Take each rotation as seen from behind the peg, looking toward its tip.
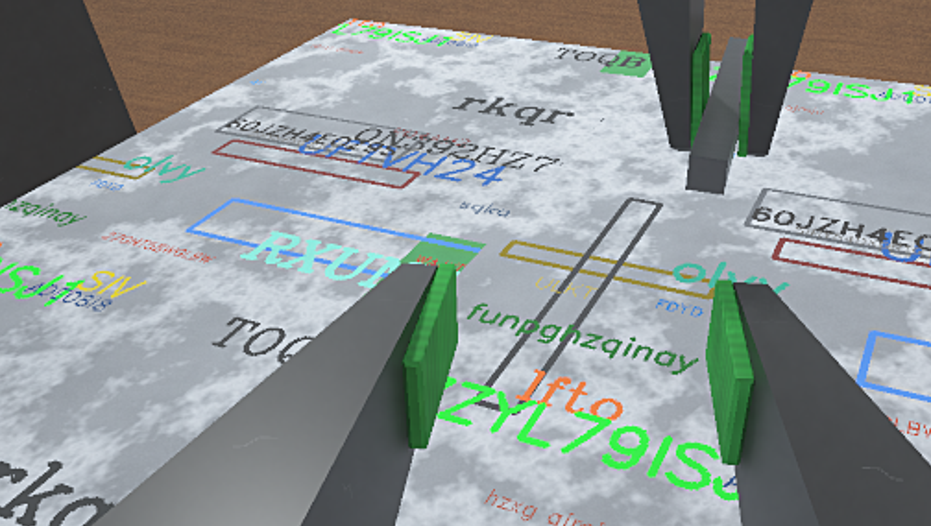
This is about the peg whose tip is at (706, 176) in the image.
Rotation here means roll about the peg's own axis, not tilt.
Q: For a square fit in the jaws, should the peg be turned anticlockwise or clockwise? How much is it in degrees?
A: Clockwise, 4.6°
